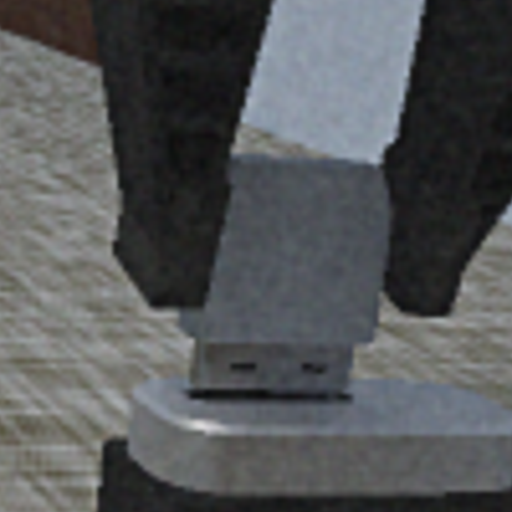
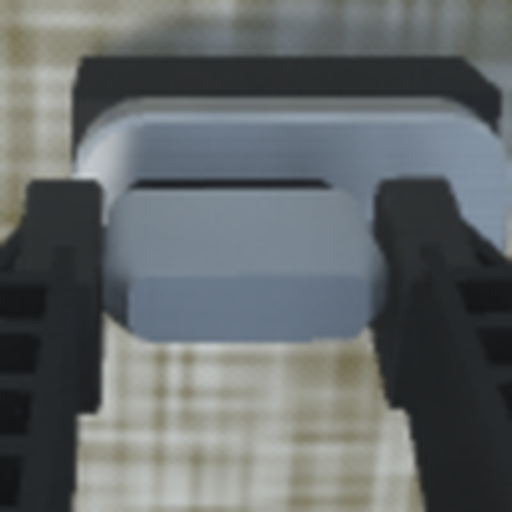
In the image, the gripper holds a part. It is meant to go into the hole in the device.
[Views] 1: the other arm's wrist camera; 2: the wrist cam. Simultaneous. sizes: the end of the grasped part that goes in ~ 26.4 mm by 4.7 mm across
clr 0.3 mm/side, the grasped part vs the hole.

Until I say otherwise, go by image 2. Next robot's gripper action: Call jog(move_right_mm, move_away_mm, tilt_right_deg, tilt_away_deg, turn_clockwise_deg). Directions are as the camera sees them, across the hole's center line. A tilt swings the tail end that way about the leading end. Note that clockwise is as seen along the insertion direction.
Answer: jog(0.1, 0.1, 0, 0, 0)
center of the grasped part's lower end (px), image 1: (269, 388)
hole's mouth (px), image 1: (269, 396)
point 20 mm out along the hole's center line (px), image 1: (285, 267)
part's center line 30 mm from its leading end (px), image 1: (294, 193)
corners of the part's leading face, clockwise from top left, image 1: (185, 382), (339, 385), (352, 393), (197, 390)
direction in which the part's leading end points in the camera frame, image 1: [-0.11, 0.96, 0.25]
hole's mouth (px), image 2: (229, 202)
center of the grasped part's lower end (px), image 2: (229, 204)
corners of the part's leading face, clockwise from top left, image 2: (130, 187), (327, 186), (326, 220), (130, 221)
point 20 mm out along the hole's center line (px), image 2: (239, 255)
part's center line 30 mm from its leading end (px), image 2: (246, 291)
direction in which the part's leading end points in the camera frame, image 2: [-0.01, -0.20, 0.98]
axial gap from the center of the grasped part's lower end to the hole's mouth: 1 mm
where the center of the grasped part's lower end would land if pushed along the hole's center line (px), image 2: (228, 201)
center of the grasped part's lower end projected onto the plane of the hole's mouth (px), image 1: (268, 395)
